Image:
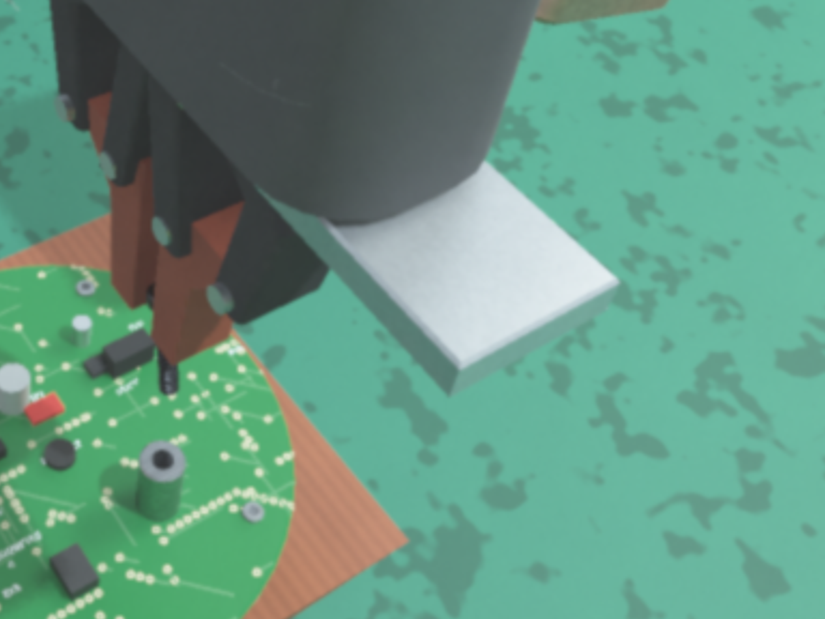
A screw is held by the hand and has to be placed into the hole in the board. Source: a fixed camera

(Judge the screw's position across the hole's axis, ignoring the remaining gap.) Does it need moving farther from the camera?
No.
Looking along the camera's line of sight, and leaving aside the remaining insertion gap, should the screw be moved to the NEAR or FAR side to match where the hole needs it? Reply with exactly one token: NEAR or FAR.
NEAR
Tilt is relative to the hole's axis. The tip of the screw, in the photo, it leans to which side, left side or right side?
right
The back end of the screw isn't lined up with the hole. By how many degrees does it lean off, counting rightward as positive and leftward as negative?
-7°
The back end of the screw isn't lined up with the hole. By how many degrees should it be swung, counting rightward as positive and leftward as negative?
+7°
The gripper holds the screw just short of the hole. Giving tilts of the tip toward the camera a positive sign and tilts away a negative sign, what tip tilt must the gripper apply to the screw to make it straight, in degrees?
-9°
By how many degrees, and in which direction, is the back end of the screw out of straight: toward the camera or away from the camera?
9°, away from the camera
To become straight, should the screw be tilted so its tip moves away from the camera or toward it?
It should be tilted so its tip moves away from the camera.
